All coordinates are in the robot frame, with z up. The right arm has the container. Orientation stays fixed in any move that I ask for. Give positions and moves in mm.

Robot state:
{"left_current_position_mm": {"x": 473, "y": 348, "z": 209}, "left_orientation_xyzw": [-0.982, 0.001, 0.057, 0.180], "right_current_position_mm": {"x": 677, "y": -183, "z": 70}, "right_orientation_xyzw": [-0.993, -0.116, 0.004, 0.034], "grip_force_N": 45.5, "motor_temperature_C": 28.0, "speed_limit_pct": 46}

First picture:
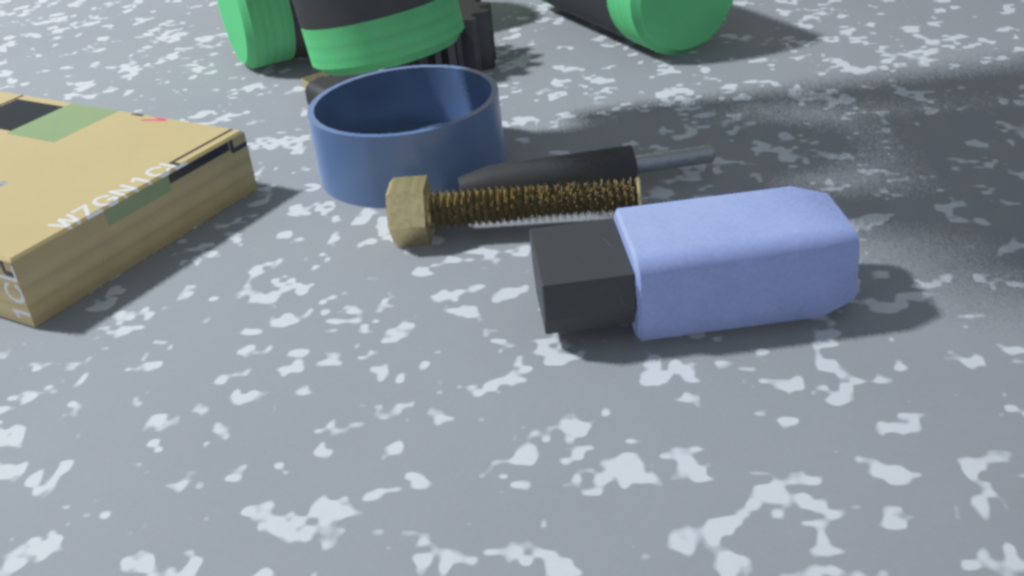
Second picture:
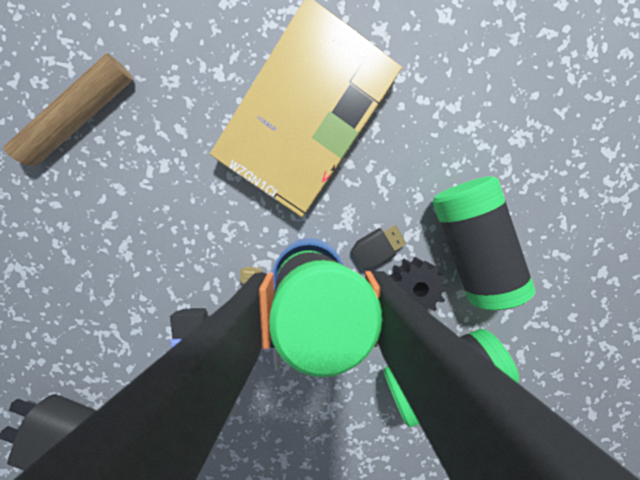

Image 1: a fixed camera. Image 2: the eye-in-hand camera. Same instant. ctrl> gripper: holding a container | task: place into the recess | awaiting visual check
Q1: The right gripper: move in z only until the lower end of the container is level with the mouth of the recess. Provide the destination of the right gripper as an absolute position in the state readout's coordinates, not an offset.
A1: {"x": 677, "y": -183, "z": 59}
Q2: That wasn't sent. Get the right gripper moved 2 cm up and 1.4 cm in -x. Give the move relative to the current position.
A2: {"x": -14, "y": 0, "z": 20}
